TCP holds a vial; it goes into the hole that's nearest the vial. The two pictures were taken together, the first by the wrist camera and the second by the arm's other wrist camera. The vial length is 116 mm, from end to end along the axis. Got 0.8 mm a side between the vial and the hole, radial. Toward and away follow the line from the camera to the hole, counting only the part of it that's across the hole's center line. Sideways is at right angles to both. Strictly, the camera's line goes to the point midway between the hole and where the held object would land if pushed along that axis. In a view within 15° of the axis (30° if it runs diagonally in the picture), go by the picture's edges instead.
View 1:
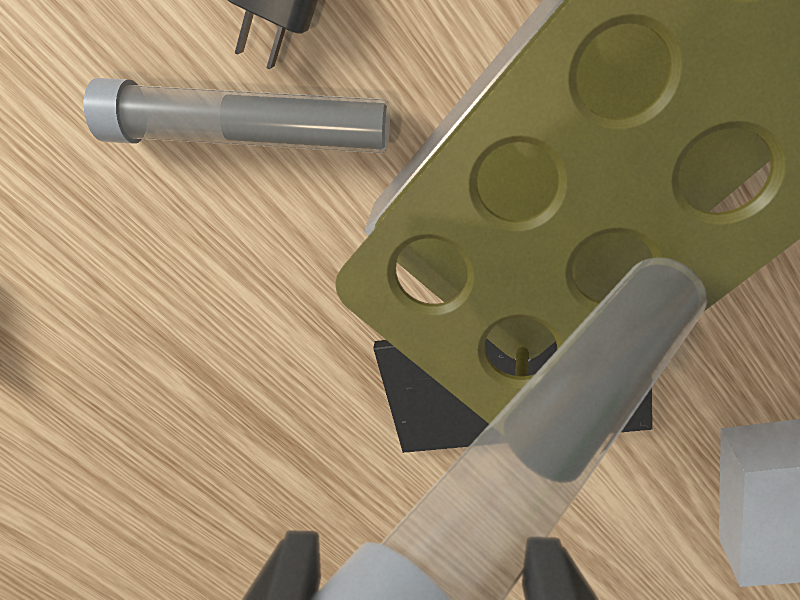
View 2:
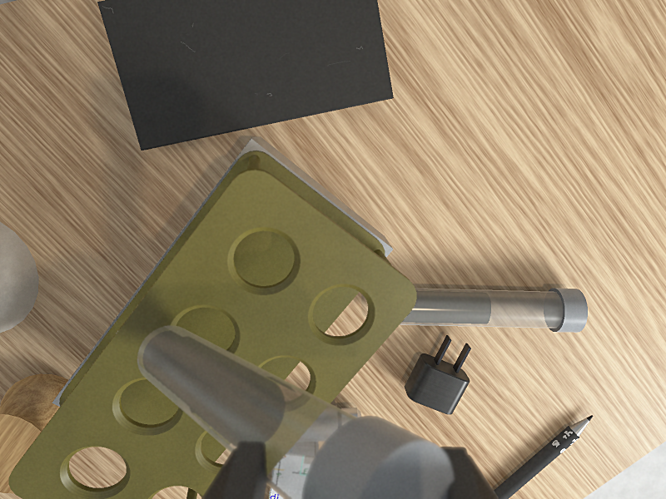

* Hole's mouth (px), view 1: (613, 272)
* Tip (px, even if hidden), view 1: (666, 291)
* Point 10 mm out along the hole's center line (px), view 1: (618, 286)
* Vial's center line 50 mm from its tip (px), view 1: (575, 404)
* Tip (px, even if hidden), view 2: (166, 354)
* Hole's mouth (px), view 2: (204, 336)
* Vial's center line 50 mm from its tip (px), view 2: (229, 396)
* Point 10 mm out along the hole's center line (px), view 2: (201, 350)
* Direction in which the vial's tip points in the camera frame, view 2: [-0.61, -0.07, 0.79]
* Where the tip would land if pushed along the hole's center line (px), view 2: (172, 339)
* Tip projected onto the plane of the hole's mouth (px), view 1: (657, 275)
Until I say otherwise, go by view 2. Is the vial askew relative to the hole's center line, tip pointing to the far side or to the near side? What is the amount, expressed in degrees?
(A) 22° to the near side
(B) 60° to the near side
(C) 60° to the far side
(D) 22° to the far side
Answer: D
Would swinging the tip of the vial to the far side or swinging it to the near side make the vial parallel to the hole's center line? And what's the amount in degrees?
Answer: Near side, 22°
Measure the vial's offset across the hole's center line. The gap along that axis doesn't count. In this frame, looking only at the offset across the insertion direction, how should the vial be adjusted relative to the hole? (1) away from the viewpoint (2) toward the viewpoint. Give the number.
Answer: 2
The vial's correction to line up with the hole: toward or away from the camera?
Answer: Toward
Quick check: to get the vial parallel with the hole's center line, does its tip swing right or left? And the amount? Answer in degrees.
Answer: Right, 24°
